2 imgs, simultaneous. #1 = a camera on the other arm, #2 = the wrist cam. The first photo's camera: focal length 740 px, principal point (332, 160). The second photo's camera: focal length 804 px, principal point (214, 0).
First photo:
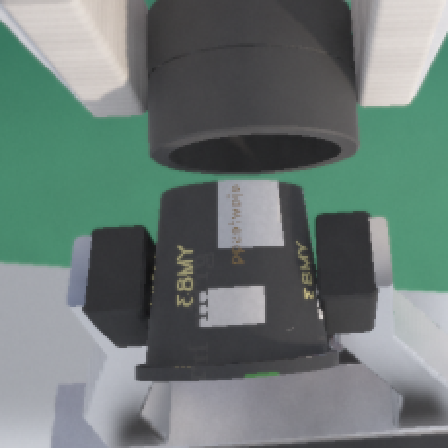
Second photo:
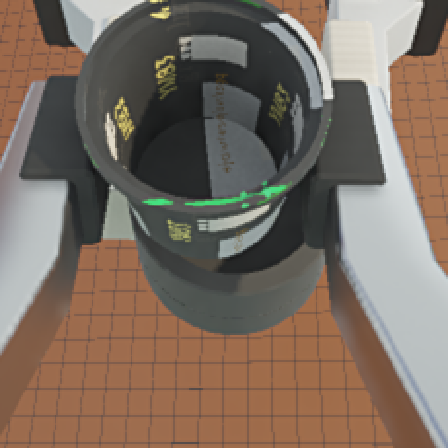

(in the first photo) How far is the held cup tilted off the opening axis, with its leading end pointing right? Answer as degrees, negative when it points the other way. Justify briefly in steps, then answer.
Leading end at (232, 193)
20 mm back along its center line: (237, 316)
If it were straight, that would be at (237, 316)
The difference has a component of 0.0 px left
At about 6.28 px/mm, that's 0.0 / 6.28 = 0.0 mm
Its rear end leans asin(0.0 / 20) = 0° that way
Answer: 0

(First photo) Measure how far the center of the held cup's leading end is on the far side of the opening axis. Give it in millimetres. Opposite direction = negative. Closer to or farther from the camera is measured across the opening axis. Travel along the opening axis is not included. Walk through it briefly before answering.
The first photo: leading end at (232, 193), opening at (256, 155)
The second photo: leading end at (206, 182), opening at (234, 185)
Let g be the gap along the axis, d the offset away from the first photo's camera, and s the offset to the right in the first photo
s ≈ -4.1 mm
In the first photo it looks 6.1 mm out along the axis: 0.98 g + 0.22 d = 6.1
In the second photo it looks 0.1 mm out along the axis: 0.39 g - 0.92 d - 0.06 s = 0.1
Solving: g = 5.7 mm, d = 2.6 mm
Answer: 2.6

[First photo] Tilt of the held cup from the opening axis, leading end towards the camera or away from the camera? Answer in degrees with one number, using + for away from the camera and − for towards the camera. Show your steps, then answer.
If it were straight, the held cup would be seen about 80° from end-on
It's seen about 80° from end-on
Its rear end leans 80 - 80 = 0°
Answer: 0

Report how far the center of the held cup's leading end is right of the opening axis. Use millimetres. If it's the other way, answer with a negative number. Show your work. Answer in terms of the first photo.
Leading end at (232, 193), opening at (256, 155)
Gap along the axis ≈ 5.7 mm
Pushed straight in, it lands at (231, 159)
Its miss has a component of 24.9 px left
Scale that way ≈ 6.05 px/mm
Offset = 24.9 / 6.05 = 4.1 mm
Answer: -4.1

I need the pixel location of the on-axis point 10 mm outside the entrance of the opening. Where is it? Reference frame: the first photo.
(258, 215)

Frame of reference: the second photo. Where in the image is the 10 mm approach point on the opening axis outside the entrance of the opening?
(235, 158)

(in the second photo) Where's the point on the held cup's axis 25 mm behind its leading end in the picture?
(204, 103)

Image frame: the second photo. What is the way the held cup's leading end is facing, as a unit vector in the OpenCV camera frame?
[0.00, 0.59, 0.81]

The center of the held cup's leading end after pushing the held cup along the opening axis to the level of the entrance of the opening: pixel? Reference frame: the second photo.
(206, 197)

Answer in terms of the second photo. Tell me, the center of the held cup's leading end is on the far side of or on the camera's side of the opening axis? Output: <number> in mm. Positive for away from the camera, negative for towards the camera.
-2.1

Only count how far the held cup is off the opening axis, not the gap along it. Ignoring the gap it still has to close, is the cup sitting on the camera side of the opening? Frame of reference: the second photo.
Yes
